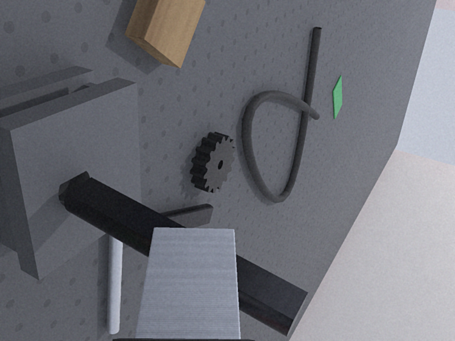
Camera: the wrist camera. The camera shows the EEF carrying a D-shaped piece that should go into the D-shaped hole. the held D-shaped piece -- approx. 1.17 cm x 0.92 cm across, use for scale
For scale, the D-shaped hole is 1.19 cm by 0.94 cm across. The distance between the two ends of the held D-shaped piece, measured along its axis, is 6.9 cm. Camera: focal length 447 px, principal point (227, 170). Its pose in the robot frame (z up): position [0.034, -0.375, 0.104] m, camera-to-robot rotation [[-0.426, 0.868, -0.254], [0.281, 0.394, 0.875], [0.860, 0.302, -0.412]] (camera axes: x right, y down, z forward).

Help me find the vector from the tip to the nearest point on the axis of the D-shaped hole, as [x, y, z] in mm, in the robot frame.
[-1.0, -0.4, 0.0]

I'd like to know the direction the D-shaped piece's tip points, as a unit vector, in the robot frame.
[-0.06, -0.13, -0.99]

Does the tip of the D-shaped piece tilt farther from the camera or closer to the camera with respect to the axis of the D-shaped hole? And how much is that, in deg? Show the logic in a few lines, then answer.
Tip at (79, 193)
50 mm back along its center line: (230, 277)
If it were straight, that would be at (230, 261)
The difference has a component of 8.4 px farther from the camera
At about 1.35 px/mm, that's 8.4 / 1.35 = 6.2 mm
Its back end leans asin(6.2 / 50) = 7° that way, so its tip points closer to the camera
Final answer: Closer, 7°

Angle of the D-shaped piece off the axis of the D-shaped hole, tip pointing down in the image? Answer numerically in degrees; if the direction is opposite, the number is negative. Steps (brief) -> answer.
Tip at (79, 193)
50 mm back along its center line: (230, 277)
If it were straight, that would be at (230, 261)
The difference has a component of 15.2 px down in the image
At about 4.14 px/mm, that's 15.2 / 4.14 = 3.7 mm
Its back end leans asin(3.7 / 50) = 4° that way, so its tip points up in the image
Final answer: -4

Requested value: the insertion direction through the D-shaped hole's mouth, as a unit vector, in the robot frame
[0.00, 0.00, -1.00]
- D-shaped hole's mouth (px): (74, 187)
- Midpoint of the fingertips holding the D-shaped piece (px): (194, 251)
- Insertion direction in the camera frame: [-0.86, -0.30, 0.41]
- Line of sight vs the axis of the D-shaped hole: 49°
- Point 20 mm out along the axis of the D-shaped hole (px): (128, 211)
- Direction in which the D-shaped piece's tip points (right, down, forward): [-0.86, -0.40, 0.31]
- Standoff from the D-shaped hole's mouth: 2.3 mm
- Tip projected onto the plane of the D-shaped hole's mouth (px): (73, 191)
